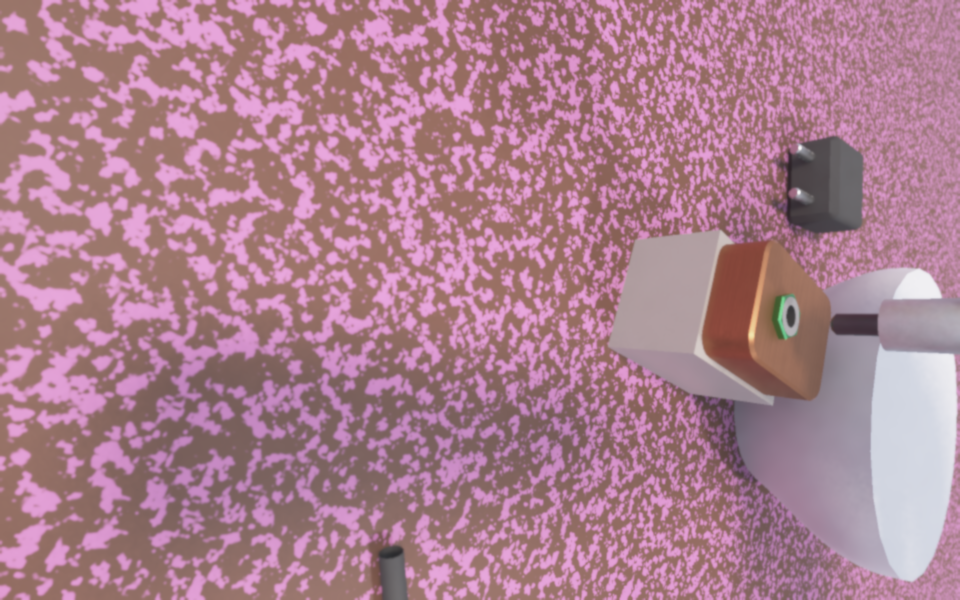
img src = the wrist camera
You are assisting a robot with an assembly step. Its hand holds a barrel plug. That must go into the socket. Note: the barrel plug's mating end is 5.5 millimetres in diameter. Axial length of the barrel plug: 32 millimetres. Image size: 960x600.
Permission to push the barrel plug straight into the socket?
Not yet. Move the barrel plug 2 mm toward the top of the picture and 3 mm toward the viewer. Then slide it straight in.
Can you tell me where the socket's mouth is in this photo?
[790, 316]
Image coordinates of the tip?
[833, 324]
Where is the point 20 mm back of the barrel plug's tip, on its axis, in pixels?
[935, 325]
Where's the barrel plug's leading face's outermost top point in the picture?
[833, 316]
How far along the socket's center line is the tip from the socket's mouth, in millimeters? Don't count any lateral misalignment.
9 mm
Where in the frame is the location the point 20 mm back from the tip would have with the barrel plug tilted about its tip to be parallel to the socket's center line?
[935, 326]
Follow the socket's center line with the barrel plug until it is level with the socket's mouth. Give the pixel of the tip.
[795, 323]
